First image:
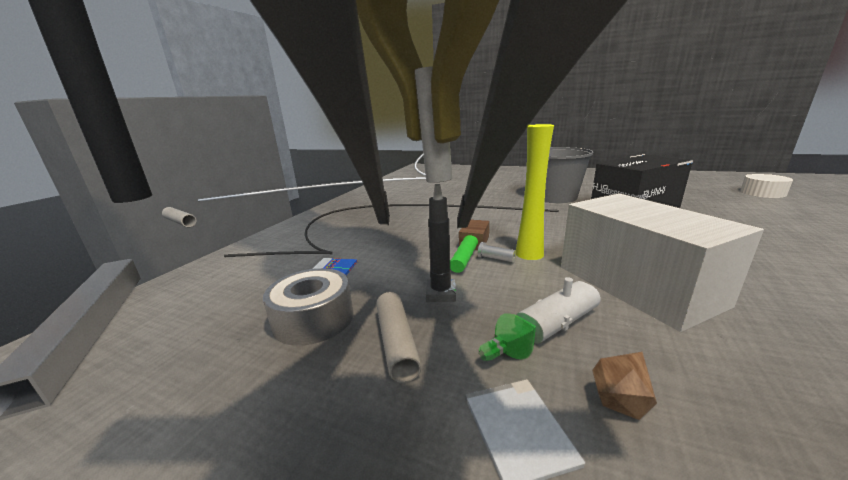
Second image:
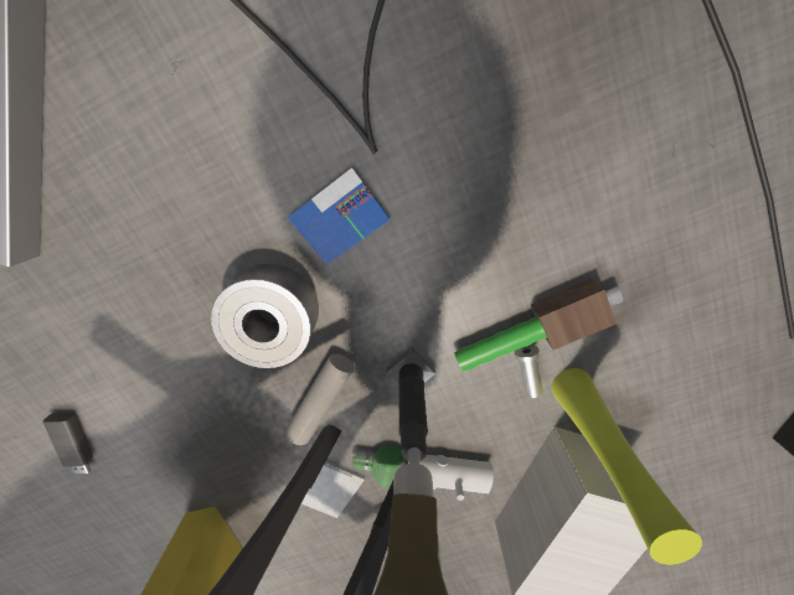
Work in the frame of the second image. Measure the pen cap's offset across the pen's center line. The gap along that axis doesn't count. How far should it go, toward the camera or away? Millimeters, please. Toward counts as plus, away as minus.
+1.8 mm
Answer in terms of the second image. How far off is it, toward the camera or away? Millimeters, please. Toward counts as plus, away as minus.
-1.8 mm
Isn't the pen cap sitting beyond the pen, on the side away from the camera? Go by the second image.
Yes
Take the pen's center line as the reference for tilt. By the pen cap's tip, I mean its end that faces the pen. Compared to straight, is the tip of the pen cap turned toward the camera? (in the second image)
No
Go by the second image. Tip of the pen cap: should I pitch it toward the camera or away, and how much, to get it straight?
Toward, 5°
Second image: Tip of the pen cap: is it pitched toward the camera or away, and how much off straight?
Away, 5°
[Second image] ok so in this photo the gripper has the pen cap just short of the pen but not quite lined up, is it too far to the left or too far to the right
too far to the left
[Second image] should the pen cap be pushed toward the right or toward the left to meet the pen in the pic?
toward the right
